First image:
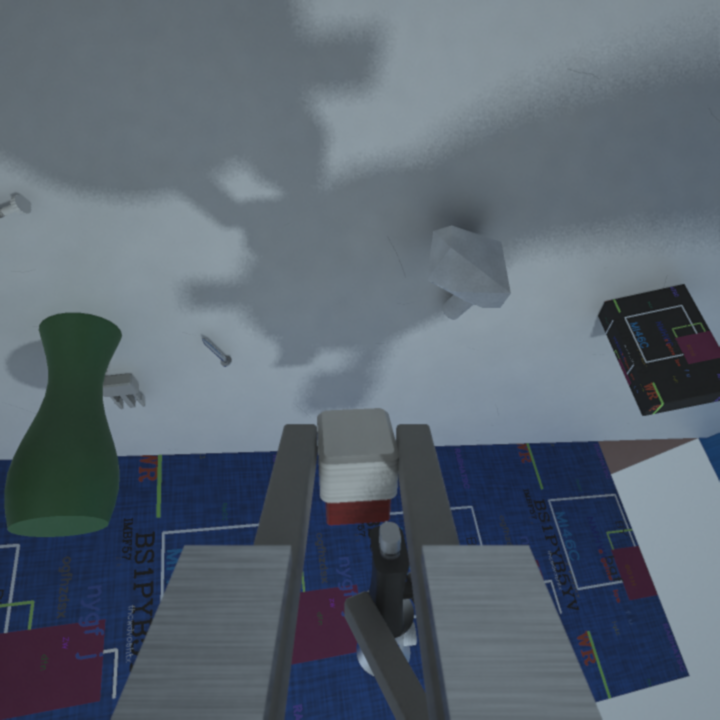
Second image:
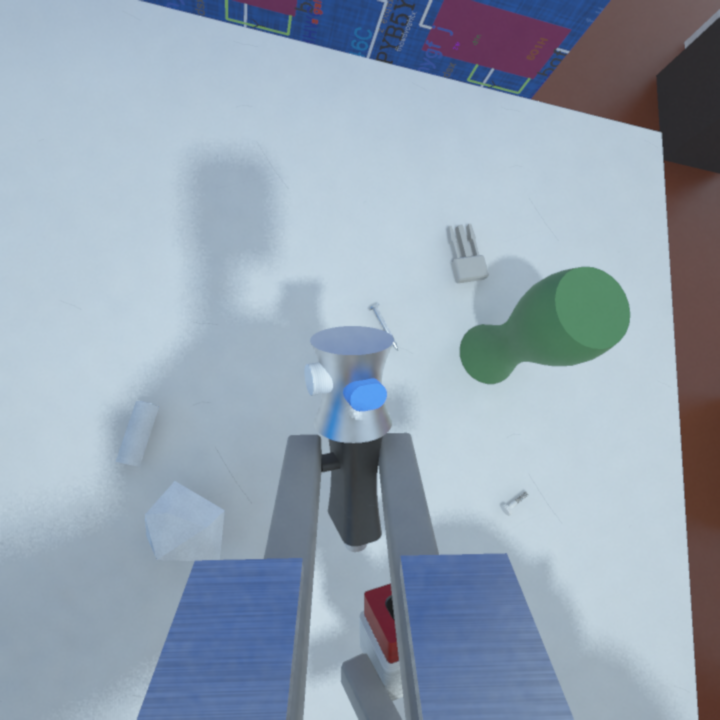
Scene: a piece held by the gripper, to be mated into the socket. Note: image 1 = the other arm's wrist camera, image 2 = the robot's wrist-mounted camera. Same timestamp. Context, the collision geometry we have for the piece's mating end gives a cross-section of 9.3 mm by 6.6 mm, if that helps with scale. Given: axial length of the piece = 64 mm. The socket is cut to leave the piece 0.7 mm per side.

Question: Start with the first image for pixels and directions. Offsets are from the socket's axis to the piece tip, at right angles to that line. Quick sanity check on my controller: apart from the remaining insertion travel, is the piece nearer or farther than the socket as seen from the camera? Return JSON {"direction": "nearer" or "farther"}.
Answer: {"direction": "farther"}
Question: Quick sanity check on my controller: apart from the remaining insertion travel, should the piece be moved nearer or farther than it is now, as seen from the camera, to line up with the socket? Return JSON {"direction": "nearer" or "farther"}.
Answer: {"direction": "nearer"}
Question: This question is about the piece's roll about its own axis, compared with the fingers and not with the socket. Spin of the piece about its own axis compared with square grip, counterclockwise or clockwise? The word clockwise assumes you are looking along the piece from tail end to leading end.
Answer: counterclockwise
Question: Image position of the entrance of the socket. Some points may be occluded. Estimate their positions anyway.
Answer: (355, 497)
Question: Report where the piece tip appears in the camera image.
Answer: (390, 532)
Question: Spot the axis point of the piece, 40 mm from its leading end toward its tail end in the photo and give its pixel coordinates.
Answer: (385, 610)
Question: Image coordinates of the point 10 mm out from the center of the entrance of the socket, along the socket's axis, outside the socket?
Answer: (355, 521)
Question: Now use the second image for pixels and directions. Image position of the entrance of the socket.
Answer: (401, 607)
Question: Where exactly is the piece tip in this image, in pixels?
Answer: (354, 541)
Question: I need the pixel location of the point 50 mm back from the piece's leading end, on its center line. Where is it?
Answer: (352, 390)
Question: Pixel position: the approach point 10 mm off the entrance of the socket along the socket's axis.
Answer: (402, 583)
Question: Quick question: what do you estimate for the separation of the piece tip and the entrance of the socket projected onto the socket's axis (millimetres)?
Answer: 23.9 mm
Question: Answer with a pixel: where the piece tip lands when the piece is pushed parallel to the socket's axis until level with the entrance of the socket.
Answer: (354, 601)
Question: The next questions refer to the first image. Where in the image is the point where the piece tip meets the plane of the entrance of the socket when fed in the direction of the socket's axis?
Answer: (393, 476)
